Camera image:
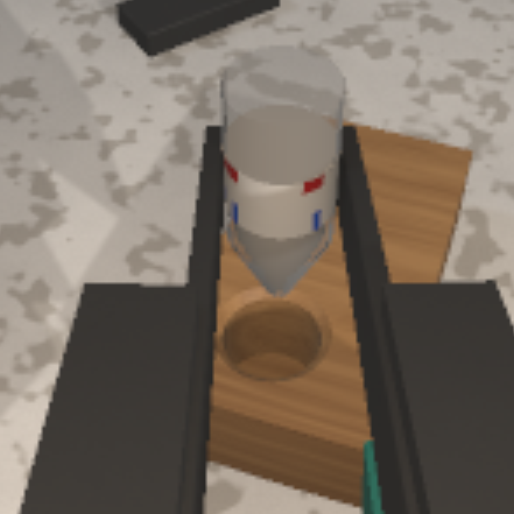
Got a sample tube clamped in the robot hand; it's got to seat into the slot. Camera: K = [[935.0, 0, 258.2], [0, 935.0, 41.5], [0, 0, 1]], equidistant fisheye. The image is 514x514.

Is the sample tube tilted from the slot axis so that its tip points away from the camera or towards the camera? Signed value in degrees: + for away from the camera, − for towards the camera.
0
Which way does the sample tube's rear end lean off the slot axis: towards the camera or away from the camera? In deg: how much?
0°
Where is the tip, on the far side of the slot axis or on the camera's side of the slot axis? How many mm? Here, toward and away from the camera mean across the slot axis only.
far side, 1.0 mm
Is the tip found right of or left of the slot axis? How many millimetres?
right, 1.0 mm
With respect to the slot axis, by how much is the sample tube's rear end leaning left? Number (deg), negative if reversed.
0
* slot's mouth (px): (272, 332)
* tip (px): (278, 287)
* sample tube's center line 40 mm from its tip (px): (281, 131)
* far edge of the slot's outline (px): (273, 293)
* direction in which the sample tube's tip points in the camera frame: [0.00, 0.80, 0.60]
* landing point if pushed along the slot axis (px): (277, 328)
